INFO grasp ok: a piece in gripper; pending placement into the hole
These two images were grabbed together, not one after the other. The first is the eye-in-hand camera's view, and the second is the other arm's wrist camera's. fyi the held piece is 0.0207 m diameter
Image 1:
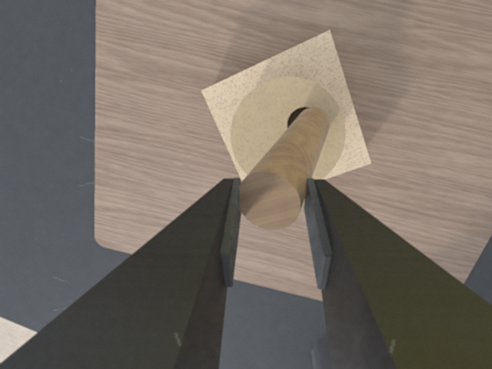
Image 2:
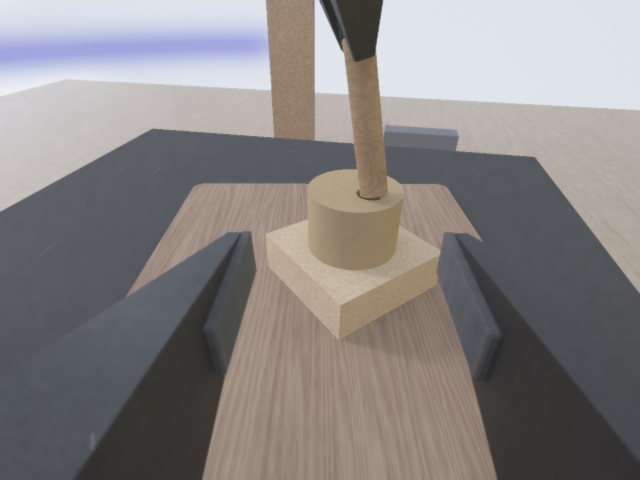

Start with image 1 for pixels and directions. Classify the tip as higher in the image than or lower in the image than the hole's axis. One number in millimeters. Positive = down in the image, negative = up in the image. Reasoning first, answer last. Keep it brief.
Tip at (313, 124), hole at (303, 124)
Gap along the axis ≈ 3.1 mm
Pushed straight in, it lands at (312, 123)
Its miss has a component of 1.0 px up in the image
Scale that way ≈ 1.59 px/mm
Offset = 1.0 / 1.59 = 0.6 mm
Final answer: -0.6
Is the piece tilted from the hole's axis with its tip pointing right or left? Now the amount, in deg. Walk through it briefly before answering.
Tip at (313, 124)
50 mm back along its center line: (298, 148)
If it were straight, that would be at (322, 137)
The difference has a component of 22.8 px left
At about 2.17 px/mm, that's 22.8 / 2.17 = 10.5 mm
Its tail end leans asin(10.5 / 50) = 12° that way, so its tip points right
Final answer: right, 12 degrees
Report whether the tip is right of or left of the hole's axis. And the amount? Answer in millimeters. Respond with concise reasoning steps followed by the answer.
Tip at (313, 124), hole at (303, 124)
Gap along the axis ≈ 3.1 mm
Pushed straight in, it lands at (312, 123)
Its miss has a component of 8.7 px right
Scale that way ≈ 1.59 px/mm
Offset = 8.7 / 1.59 = 5.5 mm
Final answer: right, 5.5 mm
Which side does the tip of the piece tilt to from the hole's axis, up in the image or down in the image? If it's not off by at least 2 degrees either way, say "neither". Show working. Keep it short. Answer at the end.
Tip at (313, 124)
50 mm back along its center line: (298, 148)
If it were straight, that would be at (322, 137)
The difference has a component of 12.7 px down in the image
At about 2.13 px/mm, that's 12.7 / 2.13 = 6.0 mm
Its tail end leans asin(6.0 / 50) = 7° that way, so its tip points up in the image
Final answer: up
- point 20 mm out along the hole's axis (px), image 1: (305, 128)
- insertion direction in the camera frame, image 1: [0.11, -0.32, 0.94]
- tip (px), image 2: (373, 193)
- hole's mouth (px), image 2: (370, 193)
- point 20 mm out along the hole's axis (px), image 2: (372, 169)
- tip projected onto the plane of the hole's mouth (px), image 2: (373, 197)
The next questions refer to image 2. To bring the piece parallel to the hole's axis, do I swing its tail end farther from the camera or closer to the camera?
closer
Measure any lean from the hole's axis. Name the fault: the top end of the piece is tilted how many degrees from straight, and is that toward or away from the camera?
9 degrees away from the camera
